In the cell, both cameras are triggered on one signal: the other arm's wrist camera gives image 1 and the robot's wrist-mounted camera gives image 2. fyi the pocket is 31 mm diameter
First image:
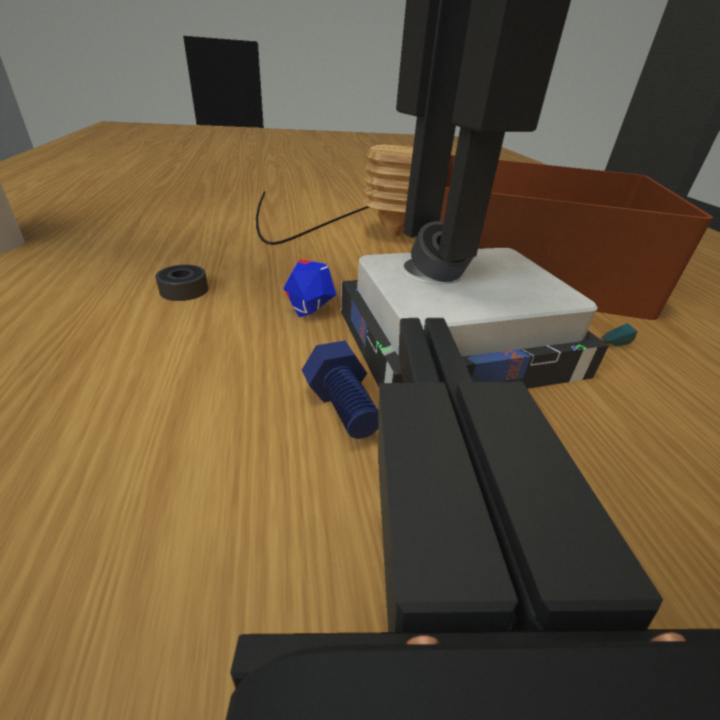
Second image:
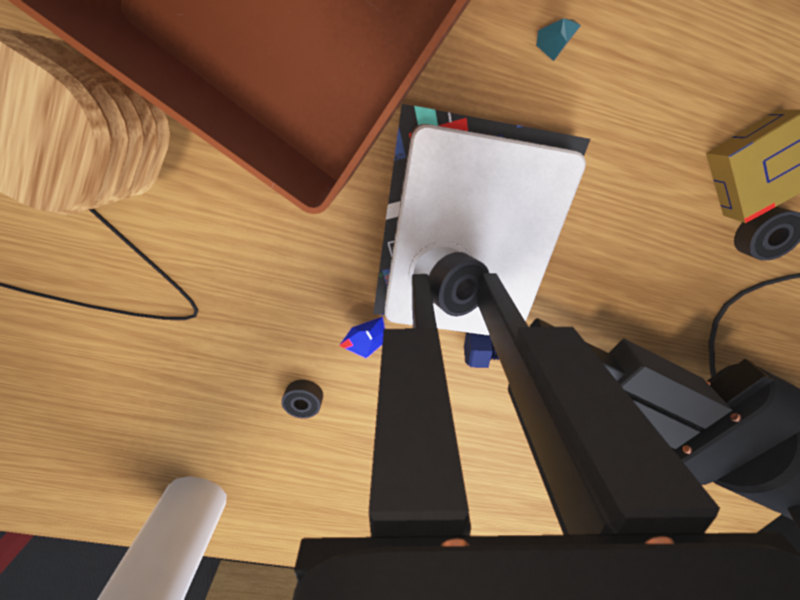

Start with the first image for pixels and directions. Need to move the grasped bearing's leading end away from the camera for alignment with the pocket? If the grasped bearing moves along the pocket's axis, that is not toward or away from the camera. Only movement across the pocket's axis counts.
yes

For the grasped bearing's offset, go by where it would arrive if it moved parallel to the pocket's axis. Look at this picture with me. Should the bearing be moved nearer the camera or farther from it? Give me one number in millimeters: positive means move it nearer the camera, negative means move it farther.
-4 mm

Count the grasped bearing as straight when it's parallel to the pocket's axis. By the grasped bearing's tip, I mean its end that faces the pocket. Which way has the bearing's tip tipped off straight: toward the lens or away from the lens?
Away from the lens, by 22°.

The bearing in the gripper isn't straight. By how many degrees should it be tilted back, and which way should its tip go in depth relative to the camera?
22°, tip toward the camera

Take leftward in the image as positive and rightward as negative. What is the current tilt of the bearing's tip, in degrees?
15°

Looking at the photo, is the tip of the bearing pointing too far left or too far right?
It's pointing too far left.
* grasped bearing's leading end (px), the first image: [438, 259]
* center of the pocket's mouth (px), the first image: [431, 268]
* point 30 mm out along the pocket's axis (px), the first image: [440, 212]
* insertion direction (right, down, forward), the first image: [-0.06, 0.81, 0.58]
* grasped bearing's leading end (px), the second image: [452, 280]
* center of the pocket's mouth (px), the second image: [442, 274]
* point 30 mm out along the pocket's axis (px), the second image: [449, 300]
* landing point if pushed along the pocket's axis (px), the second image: [450, 274]
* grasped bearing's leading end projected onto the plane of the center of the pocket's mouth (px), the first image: [435, 271]
